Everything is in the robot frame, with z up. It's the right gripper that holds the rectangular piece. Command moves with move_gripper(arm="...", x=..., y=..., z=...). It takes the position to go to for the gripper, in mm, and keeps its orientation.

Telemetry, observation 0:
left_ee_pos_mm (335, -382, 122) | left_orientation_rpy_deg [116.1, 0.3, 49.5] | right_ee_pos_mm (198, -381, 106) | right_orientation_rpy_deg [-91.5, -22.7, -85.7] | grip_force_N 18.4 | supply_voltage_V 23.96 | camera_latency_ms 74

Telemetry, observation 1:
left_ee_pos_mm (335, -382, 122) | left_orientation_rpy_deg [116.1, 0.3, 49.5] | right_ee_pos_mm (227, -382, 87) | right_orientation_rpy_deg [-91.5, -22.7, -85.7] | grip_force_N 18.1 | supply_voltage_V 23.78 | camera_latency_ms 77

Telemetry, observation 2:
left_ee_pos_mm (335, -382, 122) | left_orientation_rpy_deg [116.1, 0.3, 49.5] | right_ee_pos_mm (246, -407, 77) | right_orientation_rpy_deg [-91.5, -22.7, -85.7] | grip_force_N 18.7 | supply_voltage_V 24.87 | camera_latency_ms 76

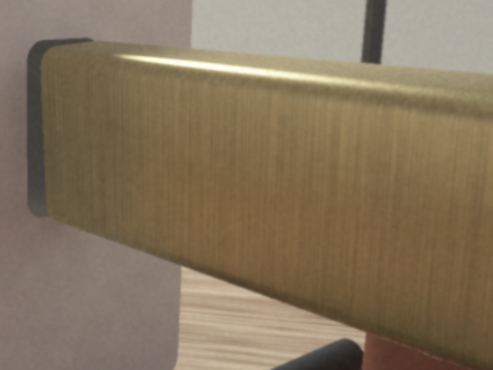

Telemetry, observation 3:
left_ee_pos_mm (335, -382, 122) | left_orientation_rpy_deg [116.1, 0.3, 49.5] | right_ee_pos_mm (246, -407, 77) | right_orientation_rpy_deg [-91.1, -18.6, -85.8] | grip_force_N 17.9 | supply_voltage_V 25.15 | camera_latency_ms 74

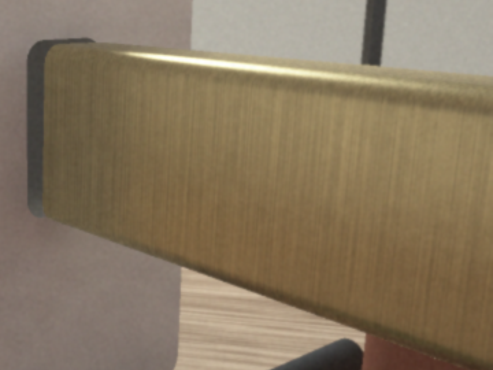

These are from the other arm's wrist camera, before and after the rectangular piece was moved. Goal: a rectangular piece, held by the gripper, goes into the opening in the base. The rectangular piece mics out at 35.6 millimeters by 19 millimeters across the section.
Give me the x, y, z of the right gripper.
(246, -407, 77)
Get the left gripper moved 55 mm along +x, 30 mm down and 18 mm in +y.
move_gripper(arm="left", x=390, y=-364, z=92)
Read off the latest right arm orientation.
[-91.1, -18.6, -85.8]
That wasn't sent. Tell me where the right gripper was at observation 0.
(198, -381, 106)
